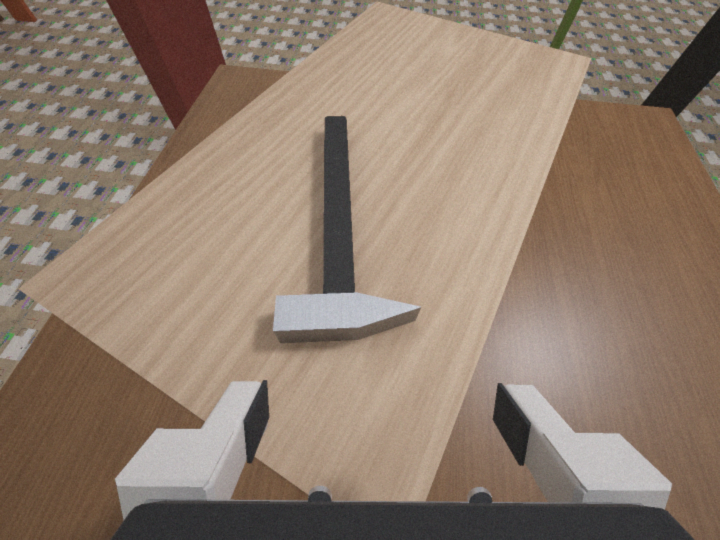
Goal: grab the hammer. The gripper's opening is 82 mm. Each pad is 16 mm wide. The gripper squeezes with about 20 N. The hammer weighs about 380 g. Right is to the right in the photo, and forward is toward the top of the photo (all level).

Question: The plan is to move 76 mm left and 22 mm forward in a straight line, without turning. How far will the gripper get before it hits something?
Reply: All the way
